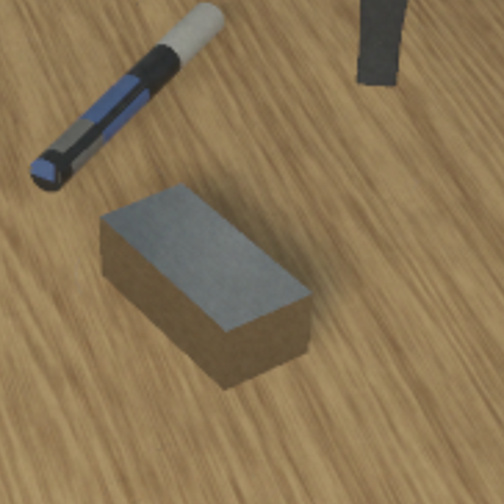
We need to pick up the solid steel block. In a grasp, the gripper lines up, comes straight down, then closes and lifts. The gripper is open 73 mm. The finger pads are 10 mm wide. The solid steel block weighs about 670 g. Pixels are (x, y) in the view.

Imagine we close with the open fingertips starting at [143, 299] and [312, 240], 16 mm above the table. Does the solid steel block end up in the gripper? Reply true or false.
true
